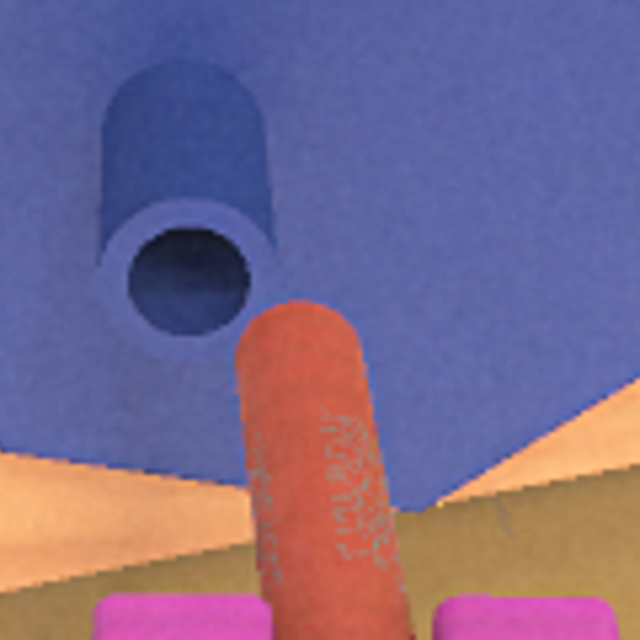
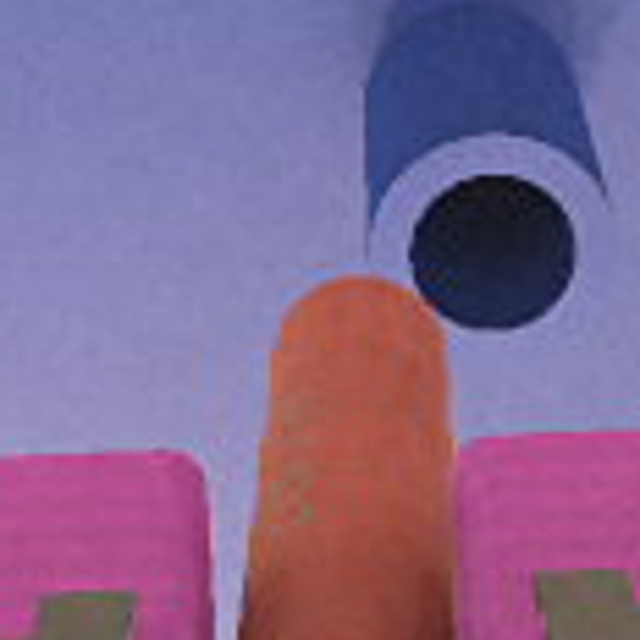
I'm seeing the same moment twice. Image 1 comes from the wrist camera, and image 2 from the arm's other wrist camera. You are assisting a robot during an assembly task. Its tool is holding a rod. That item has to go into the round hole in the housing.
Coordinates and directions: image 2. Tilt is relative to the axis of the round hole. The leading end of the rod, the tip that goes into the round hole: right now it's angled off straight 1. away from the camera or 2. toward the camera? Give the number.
1
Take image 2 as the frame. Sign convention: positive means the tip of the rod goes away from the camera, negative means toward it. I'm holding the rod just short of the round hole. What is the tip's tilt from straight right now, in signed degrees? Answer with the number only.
2
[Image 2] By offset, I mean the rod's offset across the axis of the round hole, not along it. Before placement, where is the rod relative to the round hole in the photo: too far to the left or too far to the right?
It's too far to the left.
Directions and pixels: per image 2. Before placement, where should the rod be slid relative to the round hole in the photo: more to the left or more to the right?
It should be slid more to the right.
